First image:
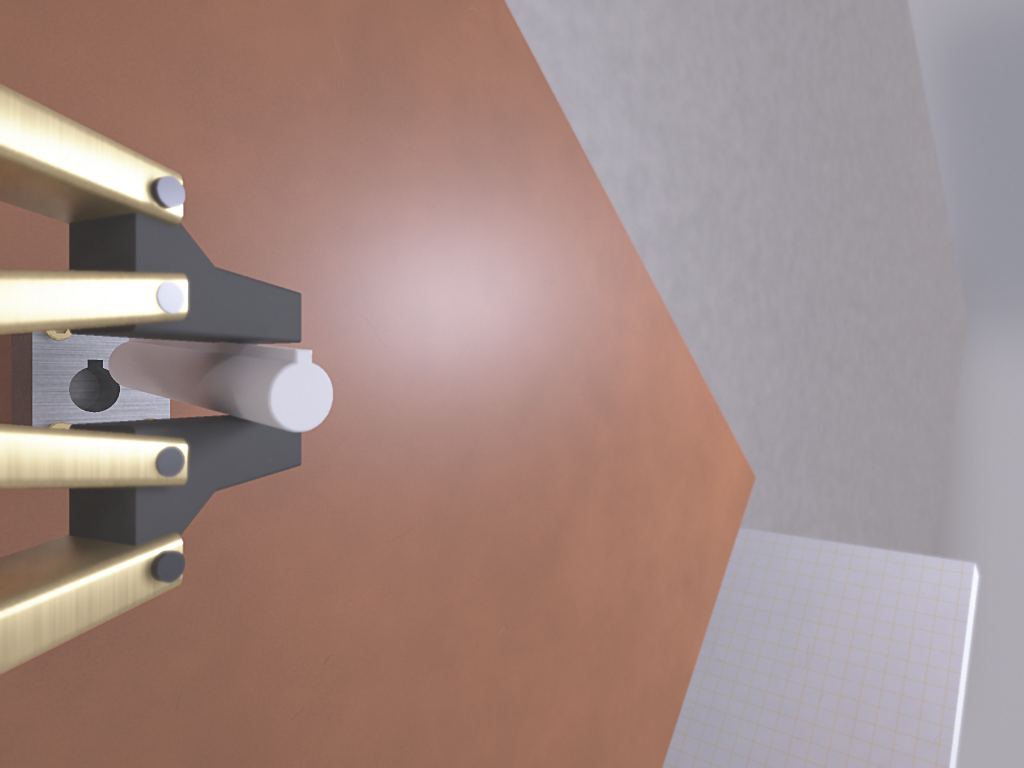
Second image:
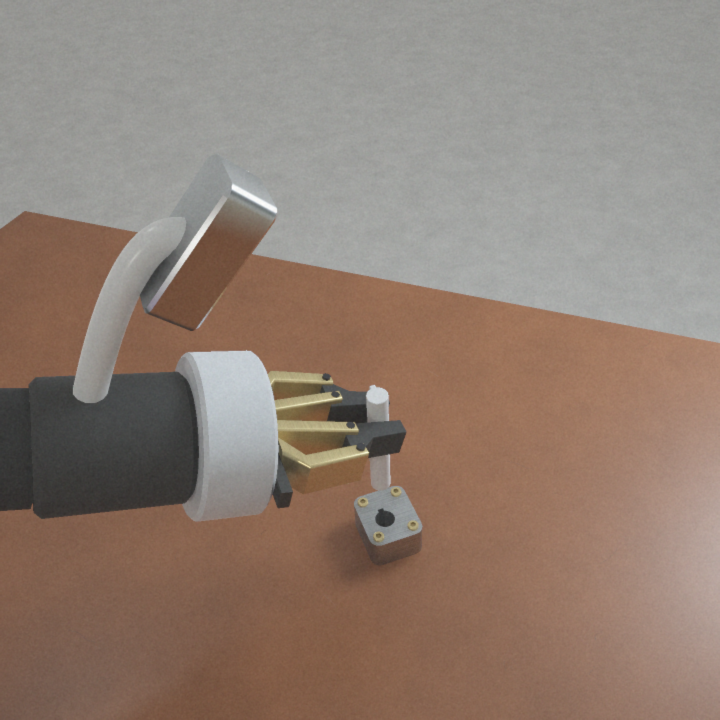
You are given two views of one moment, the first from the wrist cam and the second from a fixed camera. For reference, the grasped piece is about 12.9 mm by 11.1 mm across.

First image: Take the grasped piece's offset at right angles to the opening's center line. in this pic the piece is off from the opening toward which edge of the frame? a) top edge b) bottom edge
a
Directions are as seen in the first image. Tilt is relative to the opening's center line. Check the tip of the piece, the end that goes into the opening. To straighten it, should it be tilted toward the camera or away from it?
Toward the camera
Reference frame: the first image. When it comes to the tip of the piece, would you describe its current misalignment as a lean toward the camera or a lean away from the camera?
Away
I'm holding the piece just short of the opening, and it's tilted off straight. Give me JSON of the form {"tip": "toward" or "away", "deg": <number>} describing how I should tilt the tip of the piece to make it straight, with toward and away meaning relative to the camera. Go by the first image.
{"tip": "toward", "deg": 1.8}
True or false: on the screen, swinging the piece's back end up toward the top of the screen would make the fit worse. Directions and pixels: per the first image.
False
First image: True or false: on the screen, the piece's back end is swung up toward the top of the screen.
False
